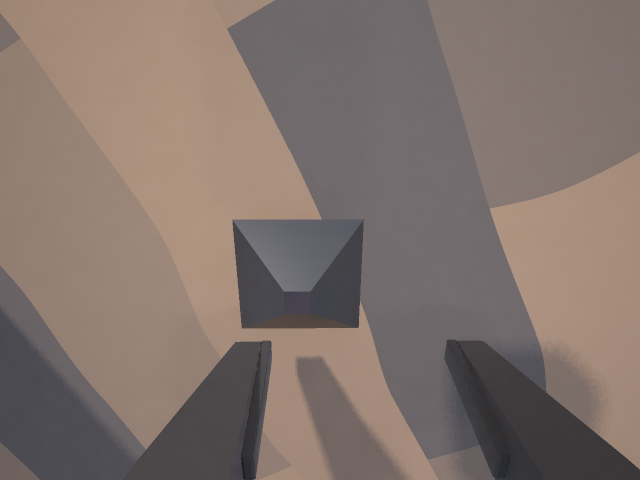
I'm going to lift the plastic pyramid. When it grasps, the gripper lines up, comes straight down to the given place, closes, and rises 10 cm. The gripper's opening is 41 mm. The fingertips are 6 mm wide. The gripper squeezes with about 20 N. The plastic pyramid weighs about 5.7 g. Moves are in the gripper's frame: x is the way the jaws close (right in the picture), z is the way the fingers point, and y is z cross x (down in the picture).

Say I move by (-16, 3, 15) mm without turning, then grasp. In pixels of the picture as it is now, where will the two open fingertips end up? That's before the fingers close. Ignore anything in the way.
(216, 322) and (368, 321)

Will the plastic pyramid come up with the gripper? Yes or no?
No

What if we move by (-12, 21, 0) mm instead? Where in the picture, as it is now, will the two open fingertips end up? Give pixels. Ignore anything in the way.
(228, 416) and (388, 415)

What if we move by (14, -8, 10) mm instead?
(332, 298) and (495, 297)

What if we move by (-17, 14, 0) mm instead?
(205, 393) and (370, 392)

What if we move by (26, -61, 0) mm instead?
(399, 74) and (627, 74)

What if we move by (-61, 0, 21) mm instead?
(62, 301) and (208, 301)
